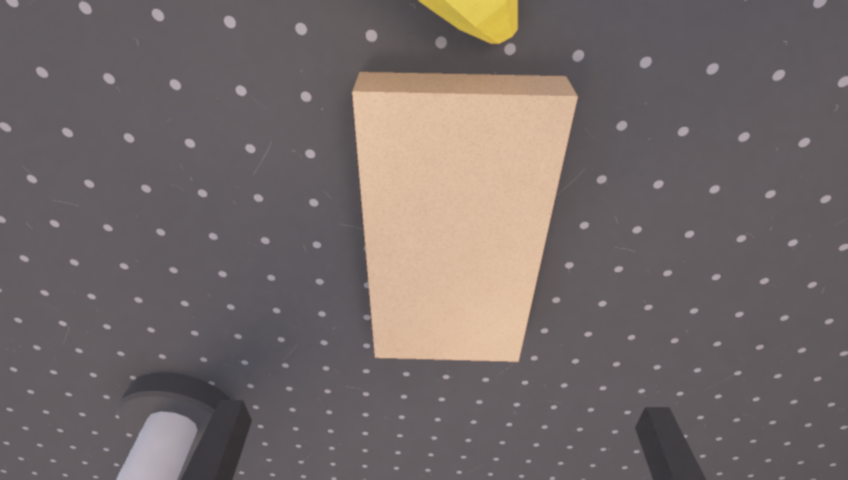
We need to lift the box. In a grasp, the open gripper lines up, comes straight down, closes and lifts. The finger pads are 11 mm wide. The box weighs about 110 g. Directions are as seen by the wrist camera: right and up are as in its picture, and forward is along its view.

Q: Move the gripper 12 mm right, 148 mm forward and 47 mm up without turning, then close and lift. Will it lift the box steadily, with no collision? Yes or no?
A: Yes

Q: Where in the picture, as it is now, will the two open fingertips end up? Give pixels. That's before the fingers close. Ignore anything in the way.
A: (362, 240) and (544, 241)
